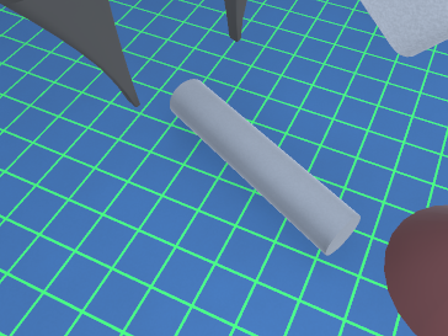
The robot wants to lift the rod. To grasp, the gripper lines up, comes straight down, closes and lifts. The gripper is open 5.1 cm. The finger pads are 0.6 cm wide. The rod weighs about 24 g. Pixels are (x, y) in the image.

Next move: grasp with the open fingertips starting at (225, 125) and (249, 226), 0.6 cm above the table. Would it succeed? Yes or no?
No
